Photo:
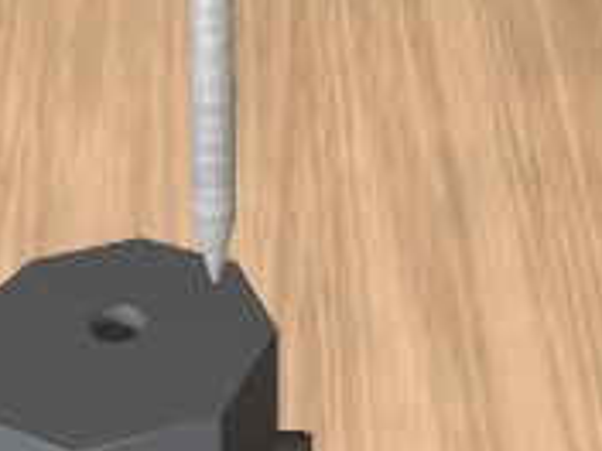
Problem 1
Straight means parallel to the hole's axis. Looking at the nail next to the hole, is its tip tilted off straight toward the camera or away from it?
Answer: Its tip is tilted off toward the camera.

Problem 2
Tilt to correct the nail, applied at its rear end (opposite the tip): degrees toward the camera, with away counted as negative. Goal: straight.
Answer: 7.0°

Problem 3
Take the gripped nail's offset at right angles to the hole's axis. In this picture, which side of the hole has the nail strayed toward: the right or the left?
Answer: It has strayed toward the right.

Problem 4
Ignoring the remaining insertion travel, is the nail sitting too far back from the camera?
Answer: No.

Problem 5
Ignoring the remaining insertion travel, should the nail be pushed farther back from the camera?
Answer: Yes.
